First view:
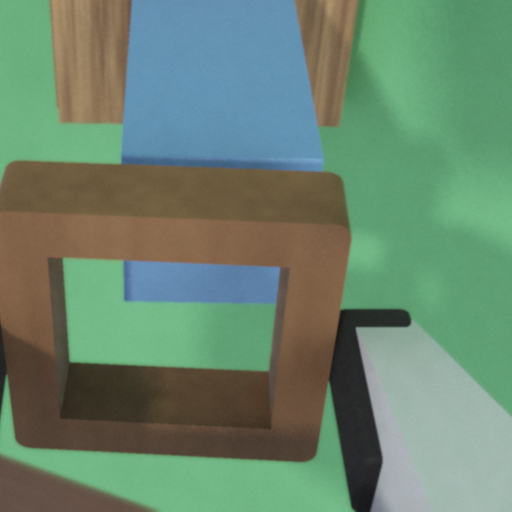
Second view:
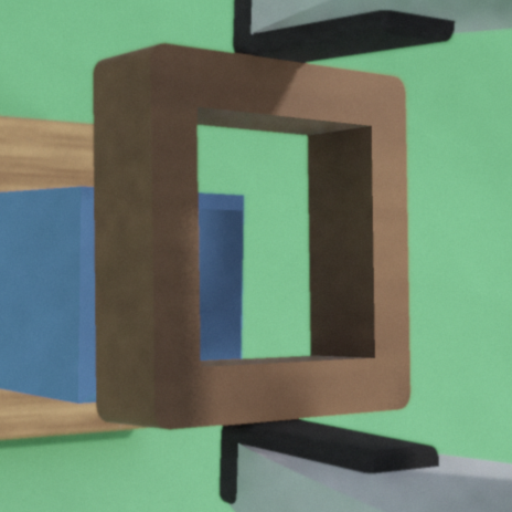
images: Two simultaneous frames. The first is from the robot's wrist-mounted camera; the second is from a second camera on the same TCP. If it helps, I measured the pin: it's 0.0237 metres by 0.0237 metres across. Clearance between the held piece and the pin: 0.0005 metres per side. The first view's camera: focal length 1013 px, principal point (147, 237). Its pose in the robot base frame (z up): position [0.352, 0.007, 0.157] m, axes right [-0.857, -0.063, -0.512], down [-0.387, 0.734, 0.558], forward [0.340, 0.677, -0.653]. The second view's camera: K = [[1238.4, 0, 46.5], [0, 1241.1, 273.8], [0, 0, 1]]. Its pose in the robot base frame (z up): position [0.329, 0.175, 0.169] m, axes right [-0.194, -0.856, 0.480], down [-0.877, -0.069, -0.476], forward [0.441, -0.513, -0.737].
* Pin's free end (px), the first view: (218, 245)
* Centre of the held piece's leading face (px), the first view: (170, 292)
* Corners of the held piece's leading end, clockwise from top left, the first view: (3, 157), (345, 170), (310, 404), (27, 390)
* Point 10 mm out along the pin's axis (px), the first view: (220, 301)
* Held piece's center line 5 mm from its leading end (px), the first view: (168, 321)
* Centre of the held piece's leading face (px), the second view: (227, 243)
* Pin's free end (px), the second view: (176, 295)
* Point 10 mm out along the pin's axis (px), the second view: (235, 298)
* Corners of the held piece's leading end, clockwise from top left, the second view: (90, 57), (340, 89), (345, 403), (94, 423)
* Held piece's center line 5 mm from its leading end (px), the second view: (260, 241)
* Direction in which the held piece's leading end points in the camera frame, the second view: [-0.57, 0.02, 0.82]
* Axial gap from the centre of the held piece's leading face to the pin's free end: 9 mm
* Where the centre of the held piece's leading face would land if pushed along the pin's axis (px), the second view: (177, 243)
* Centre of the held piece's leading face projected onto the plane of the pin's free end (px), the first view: (170, 244)
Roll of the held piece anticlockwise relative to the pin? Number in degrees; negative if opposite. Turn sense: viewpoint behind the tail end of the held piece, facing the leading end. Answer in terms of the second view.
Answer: 0
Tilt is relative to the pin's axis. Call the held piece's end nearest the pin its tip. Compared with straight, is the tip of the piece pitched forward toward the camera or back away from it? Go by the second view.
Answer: The tip is pitched forward toward the camera.
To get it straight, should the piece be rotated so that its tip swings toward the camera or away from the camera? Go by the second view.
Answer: Away from the camera
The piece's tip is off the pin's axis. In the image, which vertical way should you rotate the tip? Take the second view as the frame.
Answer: Up
